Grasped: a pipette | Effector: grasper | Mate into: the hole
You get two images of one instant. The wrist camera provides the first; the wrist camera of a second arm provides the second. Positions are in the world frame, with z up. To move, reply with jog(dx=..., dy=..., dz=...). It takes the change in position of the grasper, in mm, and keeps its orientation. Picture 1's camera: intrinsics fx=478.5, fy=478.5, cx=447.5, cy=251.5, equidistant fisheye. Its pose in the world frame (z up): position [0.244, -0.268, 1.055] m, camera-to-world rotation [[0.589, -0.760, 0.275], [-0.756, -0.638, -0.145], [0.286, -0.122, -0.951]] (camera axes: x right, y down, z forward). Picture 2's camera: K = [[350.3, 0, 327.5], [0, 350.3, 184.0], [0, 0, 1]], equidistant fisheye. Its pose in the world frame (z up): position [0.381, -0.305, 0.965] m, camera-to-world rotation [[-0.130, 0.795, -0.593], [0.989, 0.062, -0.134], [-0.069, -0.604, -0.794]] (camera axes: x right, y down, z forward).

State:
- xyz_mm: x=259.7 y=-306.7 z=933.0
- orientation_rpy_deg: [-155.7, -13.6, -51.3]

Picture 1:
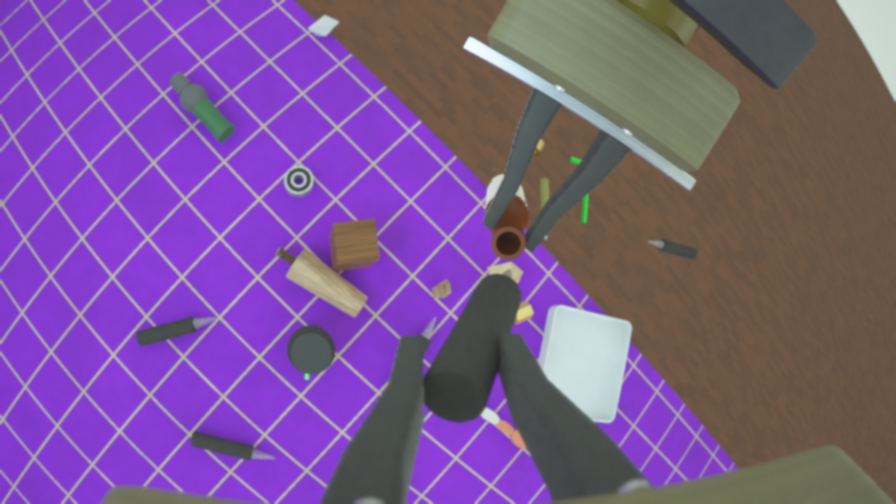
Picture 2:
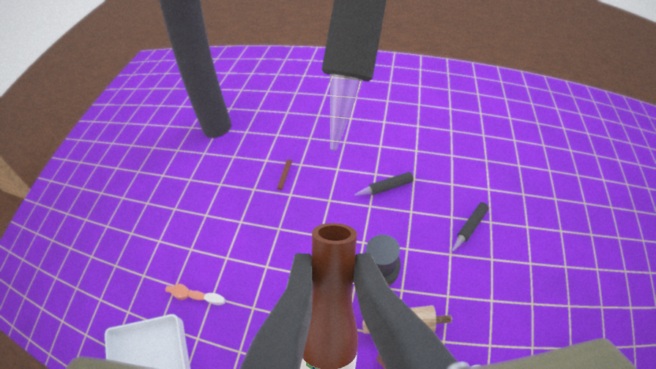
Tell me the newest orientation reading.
[-155.7, -13.6, -51.3]
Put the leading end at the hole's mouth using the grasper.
jog(dx=17.9, dy=1.3, dz=-22.8)
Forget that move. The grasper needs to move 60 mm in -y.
jog(dx=0.0, dy=-60.0, dz=0.0)
